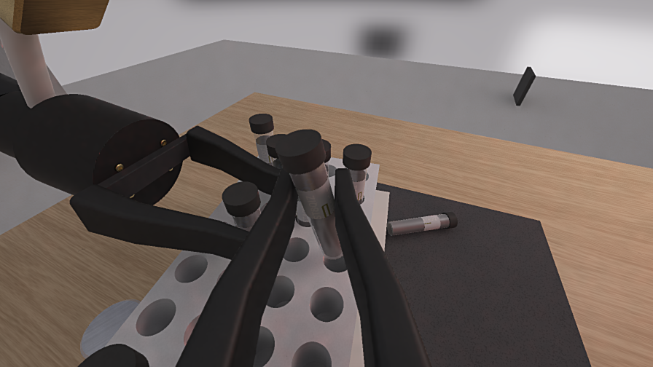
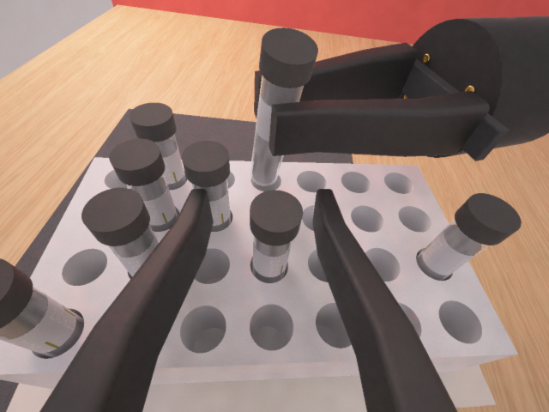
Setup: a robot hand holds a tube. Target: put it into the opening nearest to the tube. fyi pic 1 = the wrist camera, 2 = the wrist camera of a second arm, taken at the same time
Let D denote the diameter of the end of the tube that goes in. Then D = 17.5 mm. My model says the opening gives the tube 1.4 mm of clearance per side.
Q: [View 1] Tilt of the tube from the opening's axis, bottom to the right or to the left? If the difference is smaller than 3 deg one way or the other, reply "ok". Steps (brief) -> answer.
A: Bottom at [334, 248]
50 mm back along its center line: [316, 197]
If it were straight, that would be at [336, 194]
The difference has a component of 19.3 px to the left
At about 1.87 px/mm, that's 19.3 / 1.87 = 10.3 mm
Its top leans asin(10.3 / 50) = 12° that way, so its bottom points to the right
So: right
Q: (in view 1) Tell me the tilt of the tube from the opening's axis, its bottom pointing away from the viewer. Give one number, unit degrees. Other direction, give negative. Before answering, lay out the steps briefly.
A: Bottom at [334, 248]
50 mm back along its center line: [316, 197]
If it were straight, that would be at [336, 194]
The difference has a component of 2.0 px toward the viewer
At about 1.31 px/mm, that's 2.0 / 1.31 = 1.5 mm
Its top leans asin(1.5 / 50) = 2° that way, so its bottom points away from the viewer
So: 2
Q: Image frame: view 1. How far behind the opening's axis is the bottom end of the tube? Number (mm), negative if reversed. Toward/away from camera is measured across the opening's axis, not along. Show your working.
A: View 1: bottom at [334, 248], opening at [337, 258]
View 2: bottom at [263, 175], opening at [266, 180]
Let g be the gap along the axis, d the offset away from view 1's camera, and s the offset to the right in view 1
s ≈ -2.6 mm
In view 1 it looks 6.3 mm out along the axis: 0.53 g + 0.85 d + 0.01 s = 6.3
In view 2 it looks 3.1 mm out along the axis: 0.69 g - 0.18 d + 0.7 s = 3.1
Solving: g = 7.8 mm, d = 2.6 mm
So: 2.6
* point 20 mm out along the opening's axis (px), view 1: [338, 241]
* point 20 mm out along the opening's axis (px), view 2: [267, 157]
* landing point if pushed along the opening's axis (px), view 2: [263, 183]
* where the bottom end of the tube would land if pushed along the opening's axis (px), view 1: [334, 255]
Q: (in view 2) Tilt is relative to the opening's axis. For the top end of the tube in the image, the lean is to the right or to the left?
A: right
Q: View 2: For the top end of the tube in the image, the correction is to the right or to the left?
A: left
